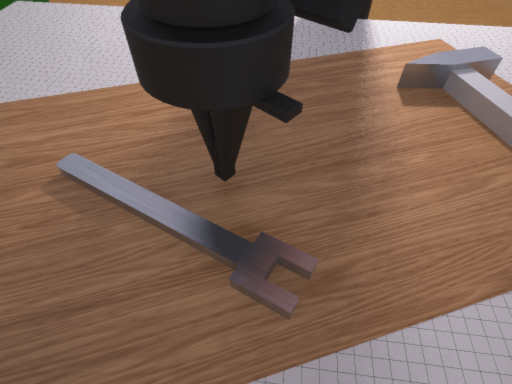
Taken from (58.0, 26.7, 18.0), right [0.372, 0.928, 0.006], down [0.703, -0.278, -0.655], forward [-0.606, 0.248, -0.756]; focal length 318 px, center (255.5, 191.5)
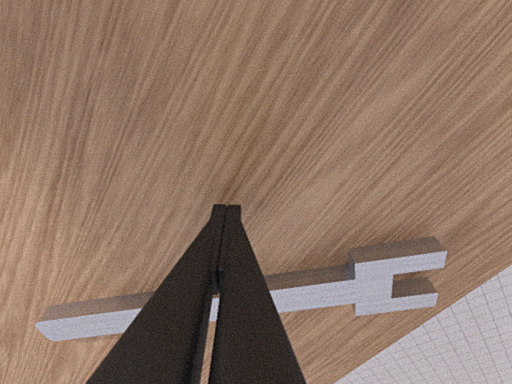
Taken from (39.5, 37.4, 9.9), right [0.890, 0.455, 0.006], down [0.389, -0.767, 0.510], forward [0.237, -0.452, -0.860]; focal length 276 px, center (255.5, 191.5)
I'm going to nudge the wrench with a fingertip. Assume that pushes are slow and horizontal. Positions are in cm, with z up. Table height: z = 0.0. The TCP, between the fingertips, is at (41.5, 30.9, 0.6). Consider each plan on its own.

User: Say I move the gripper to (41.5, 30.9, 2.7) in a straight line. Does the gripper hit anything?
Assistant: No.

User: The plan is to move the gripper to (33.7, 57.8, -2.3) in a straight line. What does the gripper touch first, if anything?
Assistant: The table

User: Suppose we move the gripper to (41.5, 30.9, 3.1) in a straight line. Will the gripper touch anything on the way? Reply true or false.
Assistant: false

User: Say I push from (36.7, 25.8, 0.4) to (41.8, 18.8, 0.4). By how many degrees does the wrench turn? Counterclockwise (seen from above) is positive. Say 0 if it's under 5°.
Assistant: 28

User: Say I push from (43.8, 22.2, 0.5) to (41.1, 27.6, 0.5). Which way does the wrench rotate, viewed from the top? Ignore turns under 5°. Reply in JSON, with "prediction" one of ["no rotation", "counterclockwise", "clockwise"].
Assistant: {"prediction": "clockwise"}
